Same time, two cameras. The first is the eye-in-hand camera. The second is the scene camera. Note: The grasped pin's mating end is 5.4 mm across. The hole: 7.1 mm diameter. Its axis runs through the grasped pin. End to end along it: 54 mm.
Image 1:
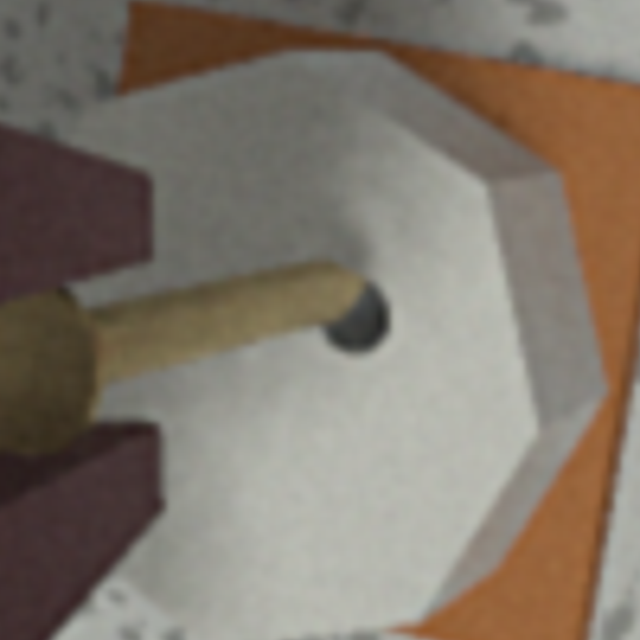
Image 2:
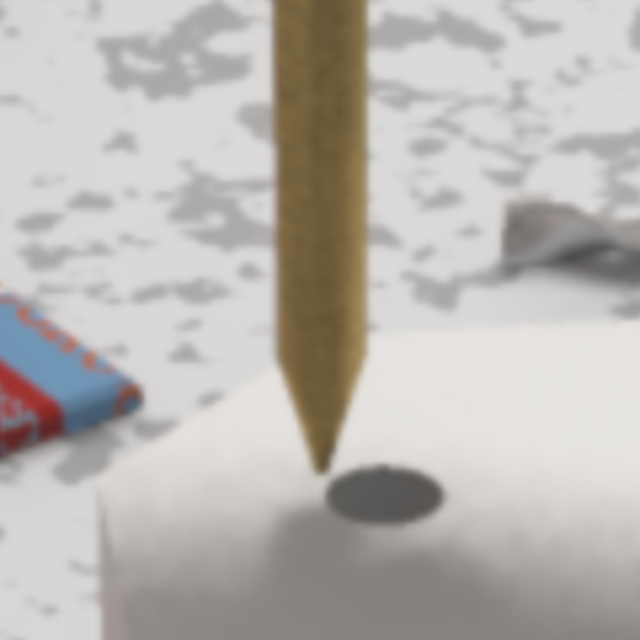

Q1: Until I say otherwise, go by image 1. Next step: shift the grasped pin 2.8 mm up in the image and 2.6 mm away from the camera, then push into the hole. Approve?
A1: No. That move goes the wrong way. Move the grasped pin 2.8 mm down in the image and 2.6 mm away from the camera. Then slide it straight in.
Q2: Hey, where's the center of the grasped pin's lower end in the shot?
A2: (363, 280)
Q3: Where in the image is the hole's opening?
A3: (354, 315)
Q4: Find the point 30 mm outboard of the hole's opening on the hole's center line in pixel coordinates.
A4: (189, 362)
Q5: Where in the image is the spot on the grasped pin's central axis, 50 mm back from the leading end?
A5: (47, 358)
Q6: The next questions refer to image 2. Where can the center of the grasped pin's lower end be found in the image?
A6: (321, 471)
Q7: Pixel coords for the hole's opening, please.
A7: (384, 495)
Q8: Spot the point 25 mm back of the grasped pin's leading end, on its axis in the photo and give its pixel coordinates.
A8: (320, 95)
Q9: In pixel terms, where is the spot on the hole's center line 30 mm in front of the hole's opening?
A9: (386, 44)
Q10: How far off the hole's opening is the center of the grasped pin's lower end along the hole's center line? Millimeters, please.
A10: 2.0 mm
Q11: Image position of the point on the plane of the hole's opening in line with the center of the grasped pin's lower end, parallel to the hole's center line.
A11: (321, 501)
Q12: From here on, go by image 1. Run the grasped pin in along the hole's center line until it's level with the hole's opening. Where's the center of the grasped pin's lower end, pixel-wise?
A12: (372, 278)
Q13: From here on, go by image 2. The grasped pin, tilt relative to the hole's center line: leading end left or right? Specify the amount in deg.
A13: 0°
